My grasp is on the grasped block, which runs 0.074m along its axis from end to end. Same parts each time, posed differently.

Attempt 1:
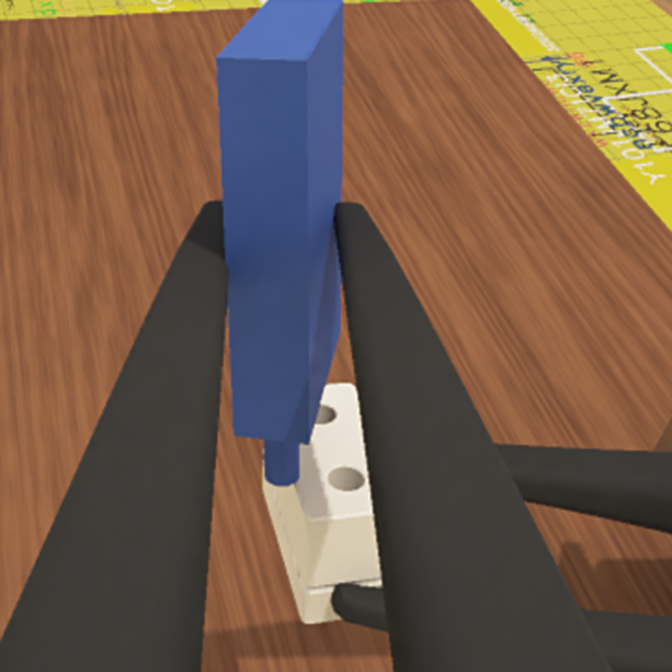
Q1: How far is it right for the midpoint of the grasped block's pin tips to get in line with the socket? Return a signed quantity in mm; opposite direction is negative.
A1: 6.9
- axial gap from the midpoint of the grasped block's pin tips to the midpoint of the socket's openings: 0.7 mm

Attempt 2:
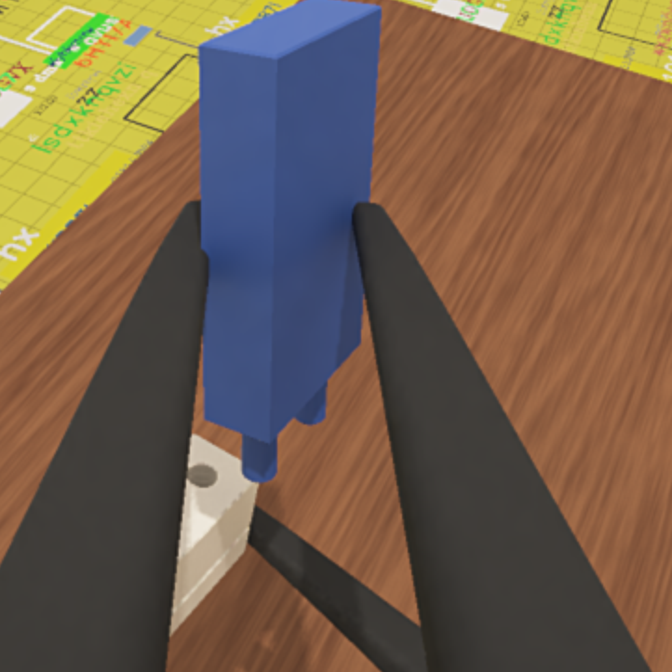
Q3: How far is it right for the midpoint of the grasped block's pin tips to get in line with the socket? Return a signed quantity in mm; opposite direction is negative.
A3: -17.9
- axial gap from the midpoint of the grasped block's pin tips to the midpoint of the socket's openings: 24.8 mm

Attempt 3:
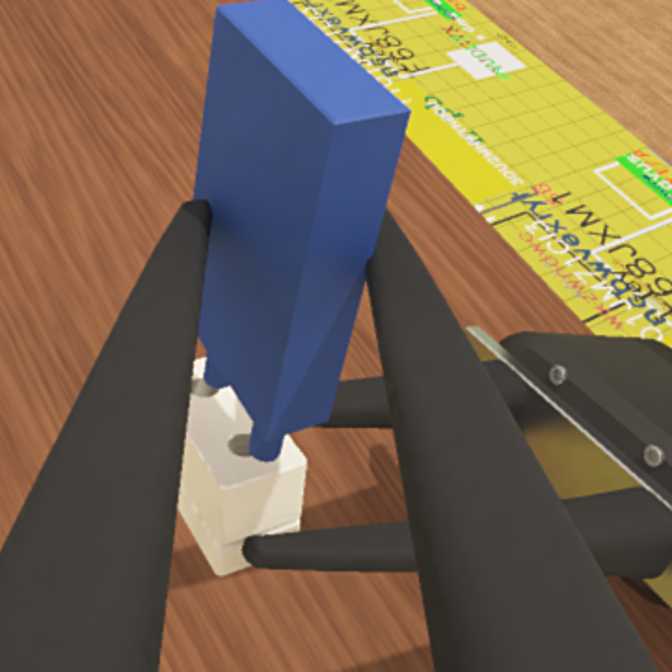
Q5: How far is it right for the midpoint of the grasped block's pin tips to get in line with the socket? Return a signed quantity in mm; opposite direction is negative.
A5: -3.1
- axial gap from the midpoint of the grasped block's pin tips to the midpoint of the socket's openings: 7.9 mm
